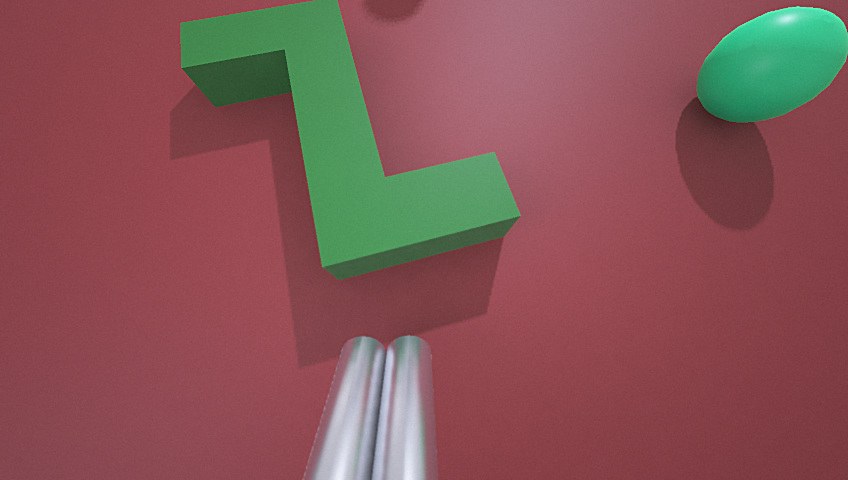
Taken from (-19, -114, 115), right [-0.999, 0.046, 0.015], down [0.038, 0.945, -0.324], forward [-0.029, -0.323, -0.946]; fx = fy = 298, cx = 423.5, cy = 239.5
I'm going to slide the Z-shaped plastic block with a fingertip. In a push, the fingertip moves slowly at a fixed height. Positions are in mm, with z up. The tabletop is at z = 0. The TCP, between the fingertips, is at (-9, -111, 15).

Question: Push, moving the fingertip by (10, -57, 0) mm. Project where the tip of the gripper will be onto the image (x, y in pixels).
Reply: (359, 192)

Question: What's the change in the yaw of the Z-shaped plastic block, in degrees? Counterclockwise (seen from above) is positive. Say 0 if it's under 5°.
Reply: 0

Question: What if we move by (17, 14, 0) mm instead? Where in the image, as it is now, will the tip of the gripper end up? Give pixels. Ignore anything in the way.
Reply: (331, 406)

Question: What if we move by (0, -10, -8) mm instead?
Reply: (389, 321)
